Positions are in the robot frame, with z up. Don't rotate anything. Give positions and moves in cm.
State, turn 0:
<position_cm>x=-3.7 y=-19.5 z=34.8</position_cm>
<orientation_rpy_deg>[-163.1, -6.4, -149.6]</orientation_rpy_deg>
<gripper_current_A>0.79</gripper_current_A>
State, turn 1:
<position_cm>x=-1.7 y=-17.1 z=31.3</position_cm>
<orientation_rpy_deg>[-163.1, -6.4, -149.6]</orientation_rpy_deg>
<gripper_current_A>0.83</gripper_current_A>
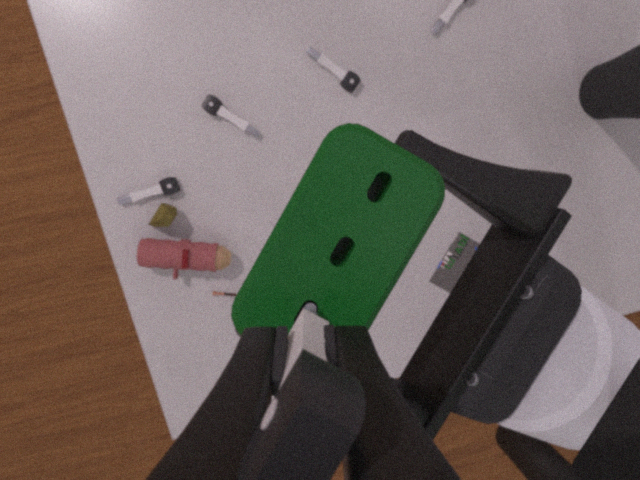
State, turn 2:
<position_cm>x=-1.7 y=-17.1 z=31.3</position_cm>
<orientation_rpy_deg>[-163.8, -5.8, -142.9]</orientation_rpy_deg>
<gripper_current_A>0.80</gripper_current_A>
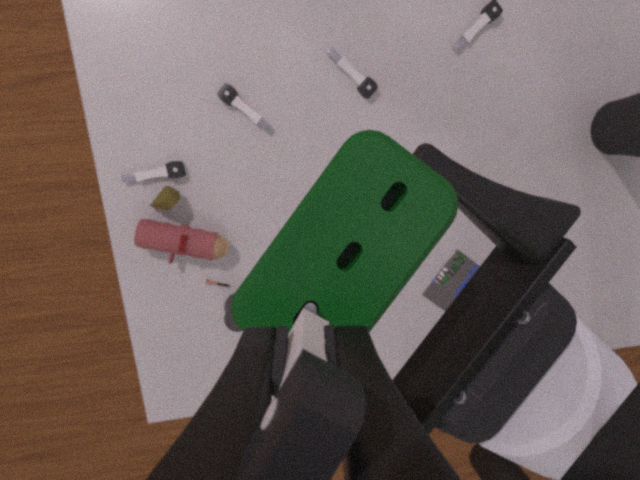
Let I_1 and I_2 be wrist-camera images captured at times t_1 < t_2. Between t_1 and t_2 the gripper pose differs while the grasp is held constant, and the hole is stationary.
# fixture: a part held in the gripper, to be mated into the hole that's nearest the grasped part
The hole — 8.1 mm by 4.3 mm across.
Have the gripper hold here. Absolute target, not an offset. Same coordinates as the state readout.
x=-1.7 y=-17.1 z=31.3
